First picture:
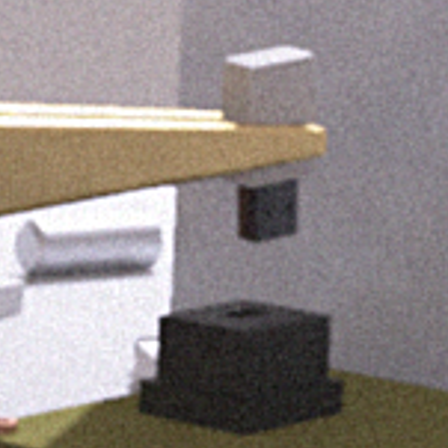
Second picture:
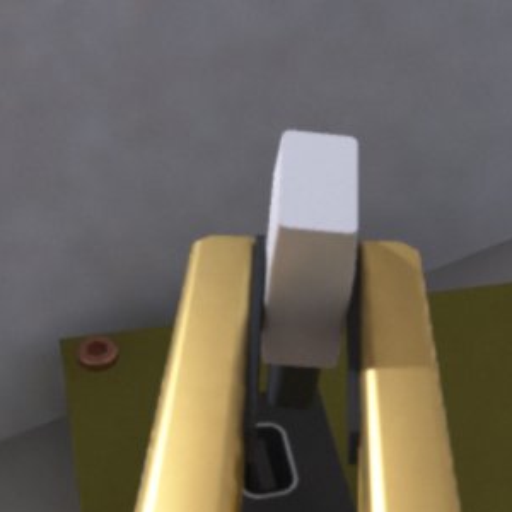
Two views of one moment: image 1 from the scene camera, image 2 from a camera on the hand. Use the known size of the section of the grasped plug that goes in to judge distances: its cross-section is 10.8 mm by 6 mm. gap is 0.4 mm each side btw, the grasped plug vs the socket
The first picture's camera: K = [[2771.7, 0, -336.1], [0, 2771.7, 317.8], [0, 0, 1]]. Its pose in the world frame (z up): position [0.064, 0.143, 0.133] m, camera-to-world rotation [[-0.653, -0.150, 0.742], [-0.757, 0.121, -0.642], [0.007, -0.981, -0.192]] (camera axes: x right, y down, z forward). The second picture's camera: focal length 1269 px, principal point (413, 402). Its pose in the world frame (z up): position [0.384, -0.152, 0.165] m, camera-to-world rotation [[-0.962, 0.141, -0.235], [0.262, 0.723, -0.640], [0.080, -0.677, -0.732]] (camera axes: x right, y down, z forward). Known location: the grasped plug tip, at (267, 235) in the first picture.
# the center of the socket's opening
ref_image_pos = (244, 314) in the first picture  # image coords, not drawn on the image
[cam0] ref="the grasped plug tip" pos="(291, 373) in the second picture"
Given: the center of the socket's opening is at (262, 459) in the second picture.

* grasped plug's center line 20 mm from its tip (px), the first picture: (268, 126)
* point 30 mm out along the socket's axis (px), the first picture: (252, 148)
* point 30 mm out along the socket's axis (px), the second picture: (260, 287)
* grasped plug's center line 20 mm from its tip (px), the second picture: (307, 263)
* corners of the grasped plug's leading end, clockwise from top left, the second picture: (268, 337), (317, 341), (315, 411), (265, 408)
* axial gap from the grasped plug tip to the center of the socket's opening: 14.8 mm
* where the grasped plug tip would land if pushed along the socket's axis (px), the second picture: (290, 452)
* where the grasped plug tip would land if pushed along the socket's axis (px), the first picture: (263, 317)

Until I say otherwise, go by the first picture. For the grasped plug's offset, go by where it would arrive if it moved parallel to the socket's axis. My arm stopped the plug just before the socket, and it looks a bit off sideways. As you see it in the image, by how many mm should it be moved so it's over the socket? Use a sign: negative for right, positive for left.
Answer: +3.3 mm

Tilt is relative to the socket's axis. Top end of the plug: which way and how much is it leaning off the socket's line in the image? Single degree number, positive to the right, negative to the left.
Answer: -2.1°

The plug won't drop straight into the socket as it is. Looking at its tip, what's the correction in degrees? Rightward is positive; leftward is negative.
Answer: -2.1°

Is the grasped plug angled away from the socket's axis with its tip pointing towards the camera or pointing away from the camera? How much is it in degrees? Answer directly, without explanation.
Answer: 7.6 deg away

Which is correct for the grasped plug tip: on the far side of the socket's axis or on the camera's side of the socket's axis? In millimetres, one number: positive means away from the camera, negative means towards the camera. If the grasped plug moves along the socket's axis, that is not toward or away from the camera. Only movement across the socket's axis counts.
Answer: -1.9

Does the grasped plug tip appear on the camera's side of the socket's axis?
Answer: yes

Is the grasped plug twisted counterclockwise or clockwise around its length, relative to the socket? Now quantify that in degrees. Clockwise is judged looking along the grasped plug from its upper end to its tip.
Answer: 12.9 deg clockwise

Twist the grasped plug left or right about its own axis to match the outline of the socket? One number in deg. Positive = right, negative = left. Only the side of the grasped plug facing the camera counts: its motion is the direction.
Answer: 12.9

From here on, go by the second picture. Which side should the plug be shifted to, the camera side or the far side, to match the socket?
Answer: The camera side, 1.1 mm.

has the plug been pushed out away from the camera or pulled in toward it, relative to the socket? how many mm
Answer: pushed out away from the camera, 1.1 mm
